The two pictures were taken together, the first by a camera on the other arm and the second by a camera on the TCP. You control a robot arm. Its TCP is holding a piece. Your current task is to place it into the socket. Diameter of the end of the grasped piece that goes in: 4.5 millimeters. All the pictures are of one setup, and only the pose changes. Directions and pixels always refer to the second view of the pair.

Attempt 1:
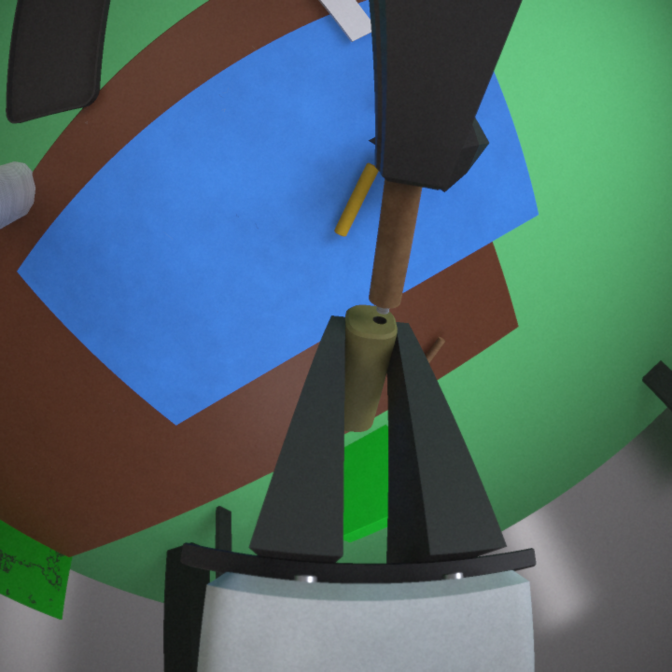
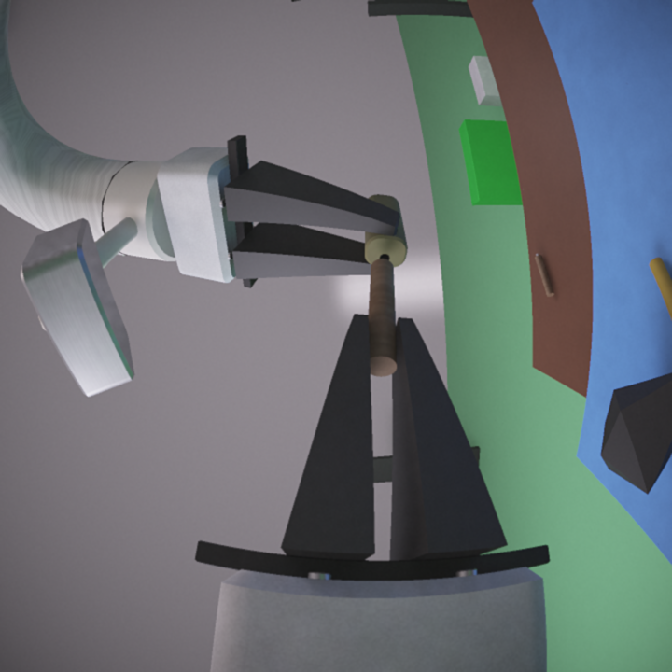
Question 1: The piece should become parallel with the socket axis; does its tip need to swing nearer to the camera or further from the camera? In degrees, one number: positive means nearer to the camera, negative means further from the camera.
2

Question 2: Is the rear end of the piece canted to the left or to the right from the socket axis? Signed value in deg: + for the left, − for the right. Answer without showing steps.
2

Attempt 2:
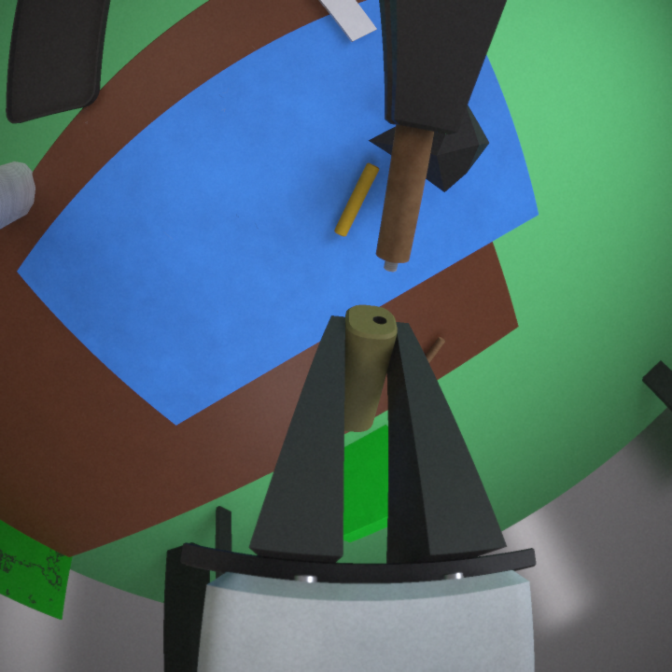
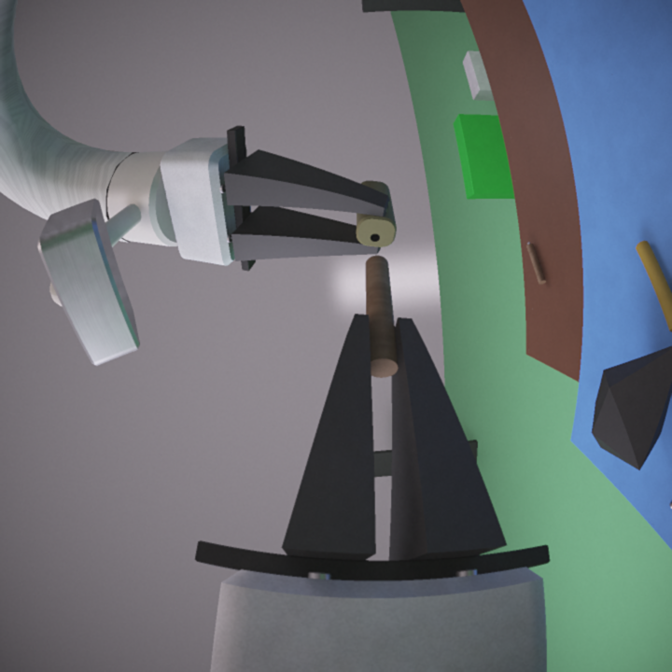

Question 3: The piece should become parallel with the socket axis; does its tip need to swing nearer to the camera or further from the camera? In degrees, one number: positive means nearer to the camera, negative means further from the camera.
0

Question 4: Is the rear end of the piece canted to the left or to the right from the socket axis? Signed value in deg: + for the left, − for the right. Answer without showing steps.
0

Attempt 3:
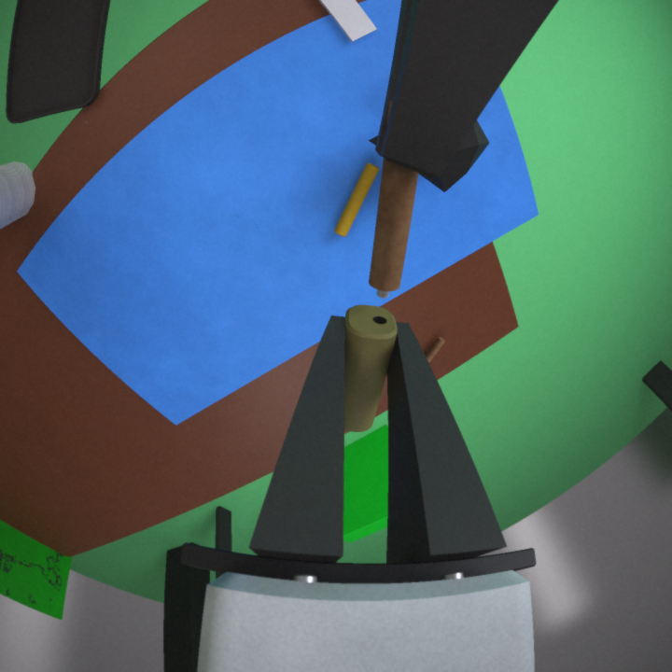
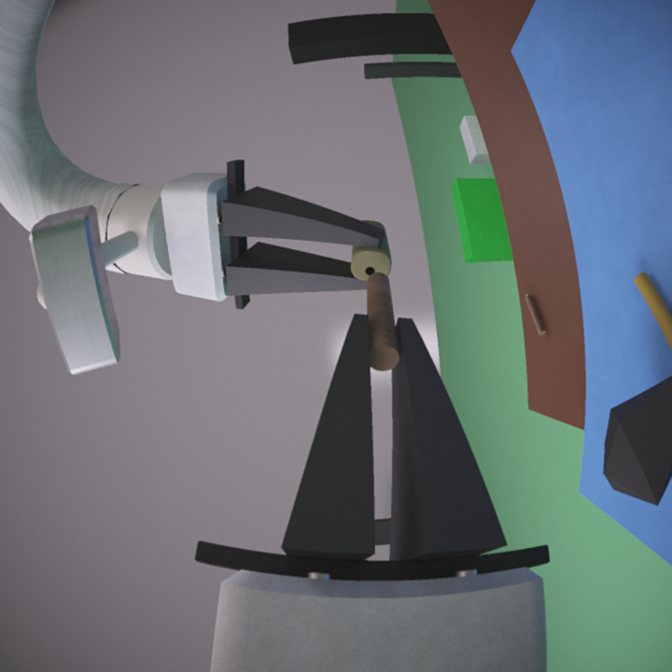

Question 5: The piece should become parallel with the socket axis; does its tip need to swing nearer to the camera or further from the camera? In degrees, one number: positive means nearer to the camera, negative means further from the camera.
2

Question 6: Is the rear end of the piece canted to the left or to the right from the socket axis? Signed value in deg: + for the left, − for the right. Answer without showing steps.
0
